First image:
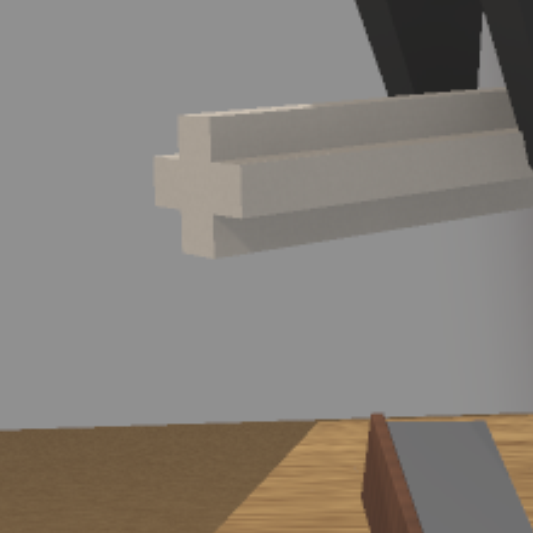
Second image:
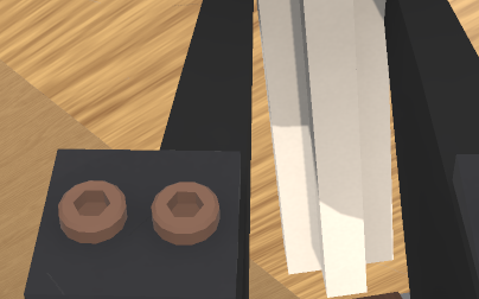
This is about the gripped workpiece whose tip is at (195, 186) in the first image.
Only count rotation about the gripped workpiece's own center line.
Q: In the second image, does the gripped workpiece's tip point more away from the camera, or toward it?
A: away
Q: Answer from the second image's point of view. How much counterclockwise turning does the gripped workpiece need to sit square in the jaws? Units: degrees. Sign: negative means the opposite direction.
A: -7
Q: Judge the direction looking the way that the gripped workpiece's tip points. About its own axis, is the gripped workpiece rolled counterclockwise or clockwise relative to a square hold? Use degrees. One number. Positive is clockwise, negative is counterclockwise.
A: -7
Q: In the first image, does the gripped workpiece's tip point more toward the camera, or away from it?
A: toward
